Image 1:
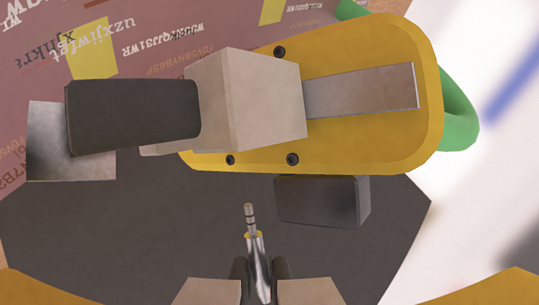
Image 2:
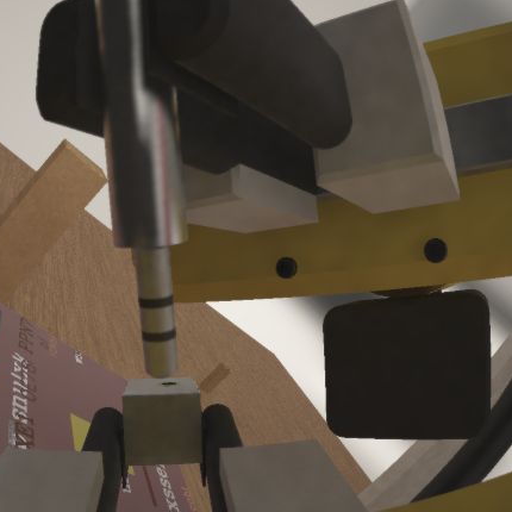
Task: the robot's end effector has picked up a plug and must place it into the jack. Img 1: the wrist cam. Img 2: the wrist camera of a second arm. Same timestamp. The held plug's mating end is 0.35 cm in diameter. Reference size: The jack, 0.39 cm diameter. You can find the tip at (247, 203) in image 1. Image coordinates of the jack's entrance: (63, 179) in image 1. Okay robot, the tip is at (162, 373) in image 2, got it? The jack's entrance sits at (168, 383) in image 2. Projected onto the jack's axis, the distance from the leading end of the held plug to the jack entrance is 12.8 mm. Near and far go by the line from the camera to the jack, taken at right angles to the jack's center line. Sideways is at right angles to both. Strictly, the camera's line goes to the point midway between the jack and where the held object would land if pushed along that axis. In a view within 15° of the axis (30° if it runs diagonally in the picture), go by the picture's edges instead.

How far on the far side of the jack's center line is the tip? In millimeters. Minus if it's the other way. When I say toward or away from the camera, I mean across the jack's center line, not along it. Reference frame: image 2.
-65

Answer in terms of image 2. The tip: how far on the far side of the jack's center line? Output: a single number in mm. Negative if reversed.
-65

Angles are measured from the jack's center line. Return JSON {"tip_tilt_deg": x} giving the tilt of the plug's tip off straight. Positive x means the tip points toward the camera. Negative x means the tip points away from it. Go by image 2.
{"tip_tilt_deg": -15}

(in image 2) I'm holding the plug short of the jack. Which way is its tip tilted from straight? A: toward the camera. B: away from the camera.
B

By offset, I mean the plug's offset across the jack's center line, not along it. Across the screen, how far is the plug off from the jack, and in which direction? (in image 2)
1 mm to the left

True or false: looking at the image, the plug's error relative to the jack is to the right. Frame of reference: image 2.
False

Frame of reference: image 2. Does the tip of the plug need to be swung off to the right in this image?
No.

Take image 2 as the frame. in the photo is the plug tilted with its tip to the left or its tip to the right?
right
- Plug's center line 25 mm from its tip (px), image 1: (256, 255)
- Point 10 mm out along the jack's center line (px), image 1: (67, 220)
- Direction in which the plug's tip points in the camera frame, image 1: [-0.14, -0.97, -0.19]
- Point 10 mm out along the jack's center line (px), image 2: (167, 344)
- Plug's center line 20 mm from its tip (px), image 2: (145, 181)
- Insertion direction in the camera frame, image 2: [0.04, 0.99, -0.17]
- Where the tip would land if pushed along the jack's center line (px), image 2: (166, 485)
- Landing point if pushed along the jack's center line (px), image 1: (247, 171)
